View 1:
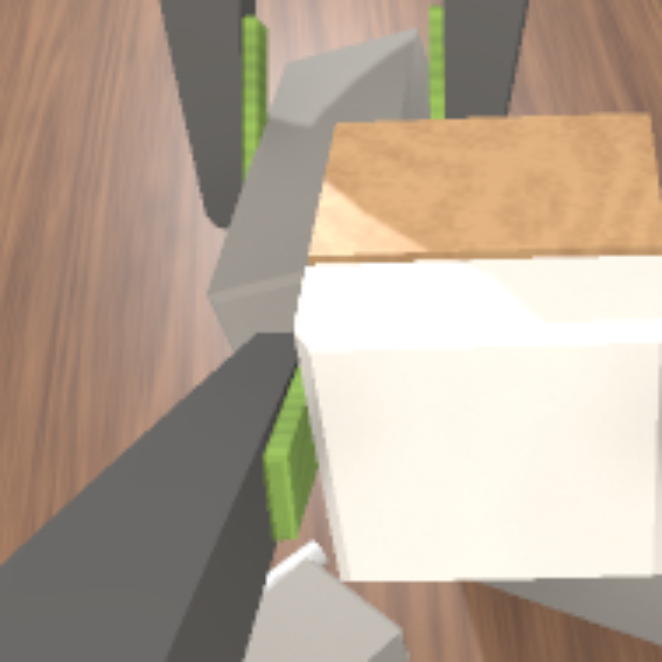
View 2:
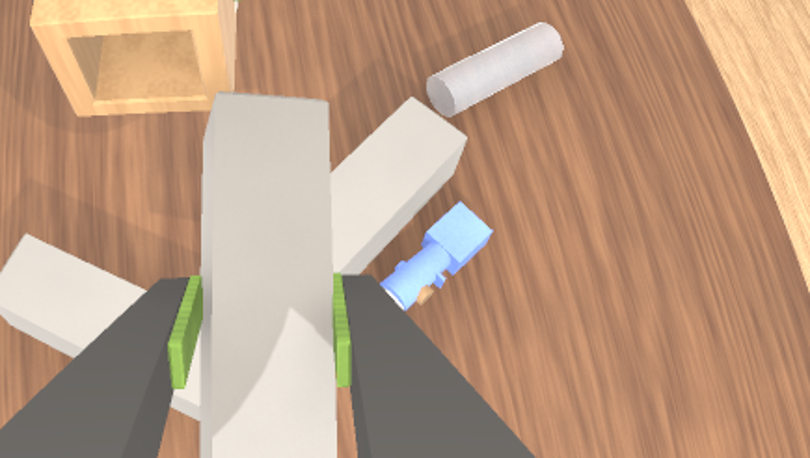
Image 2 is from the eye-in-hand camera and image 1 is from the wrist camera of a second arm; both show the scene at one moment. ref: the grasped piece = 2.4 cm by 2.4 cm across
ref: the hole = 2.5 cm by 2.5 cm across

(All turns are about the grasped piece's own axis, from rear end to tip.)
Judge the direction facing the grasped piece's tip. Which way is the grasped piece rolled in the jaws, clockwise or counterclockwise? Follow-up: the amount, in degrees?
13° counterclockwise
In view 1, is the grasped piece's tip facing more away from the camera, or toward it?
toward
